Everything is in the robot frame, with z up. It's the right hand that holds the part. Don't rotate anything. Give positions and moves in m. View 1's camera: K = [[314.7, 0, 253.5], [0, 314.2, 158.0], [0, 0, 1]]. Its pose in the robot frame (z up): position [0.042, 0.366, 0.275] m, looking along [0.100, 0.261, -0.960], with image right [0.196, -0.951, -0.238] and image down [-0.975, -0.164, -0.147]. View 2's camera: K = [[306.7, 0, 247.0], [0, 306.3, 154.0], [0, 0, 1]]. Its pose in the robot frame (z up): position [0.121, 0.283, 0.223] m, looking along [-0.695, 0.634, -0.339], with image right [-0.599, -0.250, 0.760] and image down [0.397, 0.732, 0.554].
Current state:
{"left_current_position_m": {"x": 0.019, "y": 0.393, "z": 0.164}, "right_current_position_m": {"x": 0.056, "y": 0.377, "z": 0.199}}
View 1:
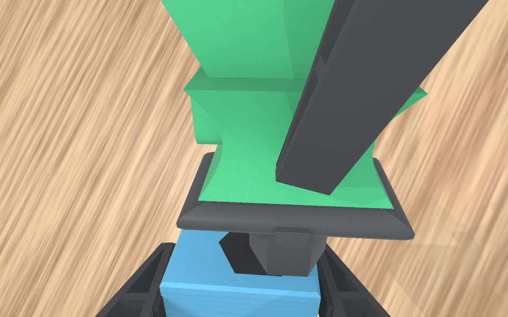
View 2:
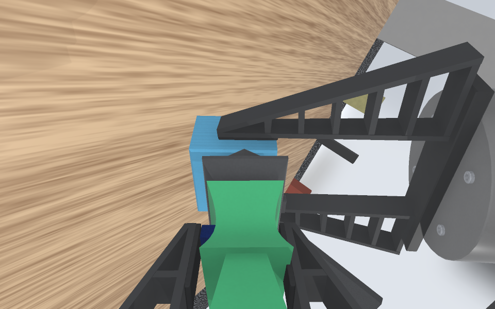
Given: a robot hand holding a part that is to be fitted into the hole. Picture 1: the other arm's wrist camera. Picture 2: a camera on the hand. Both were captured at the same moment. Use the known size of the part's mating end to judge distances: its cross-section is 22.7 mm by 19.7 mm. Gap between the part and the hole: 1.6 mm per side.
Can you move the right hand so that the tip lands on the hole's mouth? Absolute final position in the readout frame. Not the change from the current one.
{"x": 0.056, "y": 0.385, "z": 0.199}
